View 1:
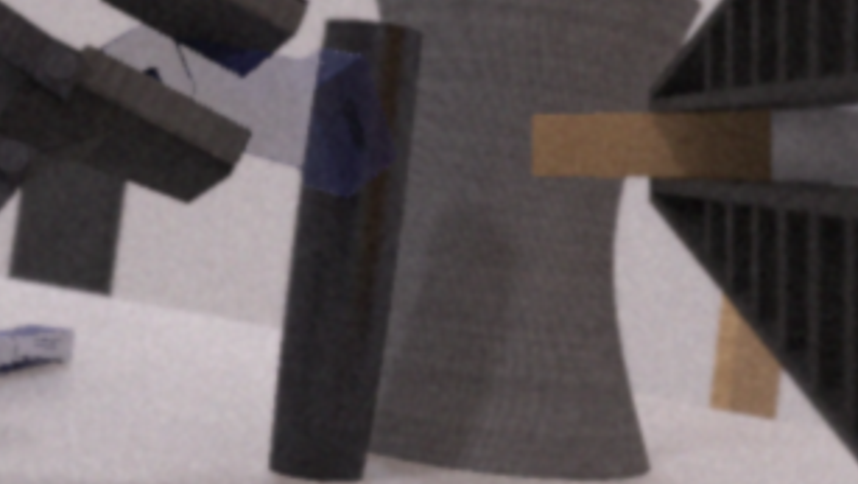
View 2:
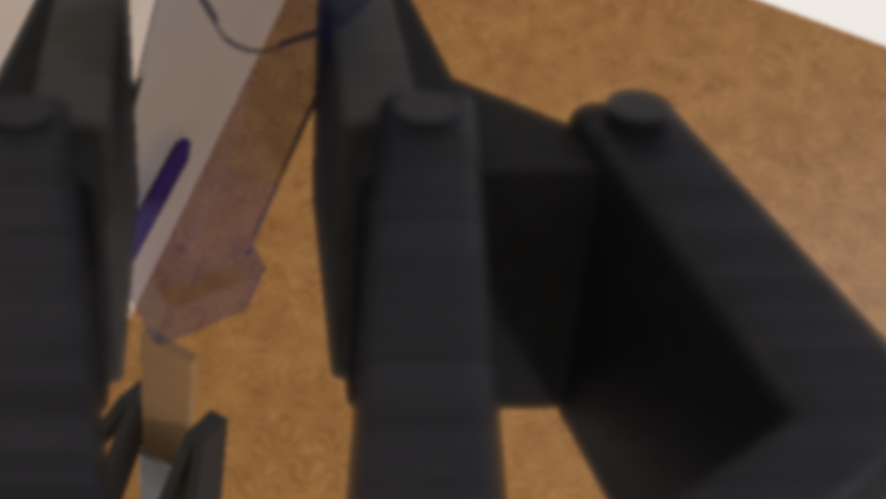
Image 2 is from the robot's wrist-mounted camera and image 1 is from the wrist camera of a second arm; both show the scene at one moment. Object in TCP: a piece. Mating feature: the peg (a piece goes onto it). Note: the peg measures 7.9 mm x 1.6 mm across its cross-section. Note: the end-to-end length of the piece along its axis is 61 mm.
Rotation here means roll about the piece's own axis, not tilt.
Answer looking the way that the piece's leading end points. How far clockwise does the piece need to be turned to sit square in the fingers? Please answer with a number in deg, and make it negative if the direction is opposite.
27

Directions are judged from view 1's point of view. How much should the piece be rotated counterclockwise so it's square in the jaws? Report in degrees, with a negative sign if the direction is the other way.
27

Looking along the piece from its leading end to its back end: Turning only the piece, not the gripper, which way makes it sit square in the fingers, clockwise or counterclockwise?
counterclockwise

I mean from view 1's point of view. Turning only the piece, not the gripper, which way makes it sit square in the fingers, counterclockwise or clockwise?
counterclockwise
